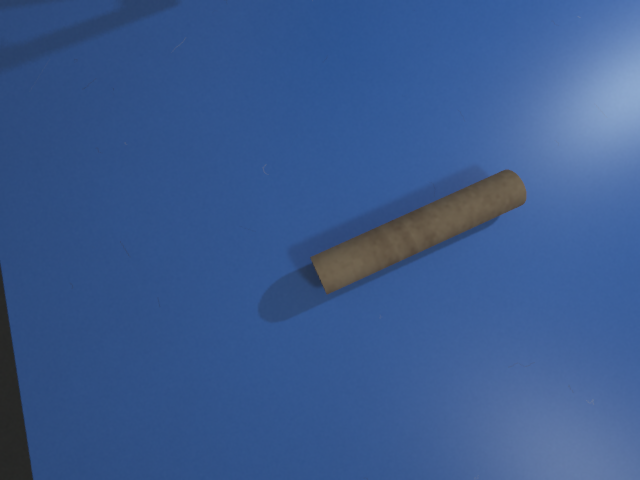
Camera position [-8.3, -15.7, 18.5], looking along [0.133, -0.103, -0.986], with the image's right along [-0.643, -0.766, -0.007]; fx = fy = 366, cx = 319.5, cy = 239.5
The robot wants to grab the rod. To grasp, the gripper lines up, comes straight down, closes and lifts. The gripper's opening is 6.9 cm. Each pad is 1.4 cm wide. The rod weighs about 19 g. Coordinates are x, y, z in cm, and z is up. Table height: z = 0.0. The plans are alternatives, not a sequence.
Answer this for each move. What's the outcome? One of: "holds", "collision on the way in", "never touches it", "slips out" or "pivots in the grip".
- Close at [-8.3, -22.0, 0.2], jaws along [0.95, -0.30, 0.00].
holds
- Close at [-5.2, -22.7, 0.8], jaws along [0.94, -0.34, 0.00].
collision on the way in
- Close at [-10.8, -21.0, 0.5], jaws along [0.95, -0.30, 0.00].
holds
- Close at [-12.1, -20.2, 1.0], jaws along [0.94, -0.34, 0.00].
collision on the way in
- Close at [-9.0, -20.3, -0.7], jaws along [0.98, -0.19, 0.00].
collision on the way in
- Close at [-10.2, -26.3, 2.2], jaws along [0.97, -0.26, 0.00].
never touches it
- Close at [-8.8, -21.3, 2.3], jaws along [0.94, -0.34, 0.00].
never touches it
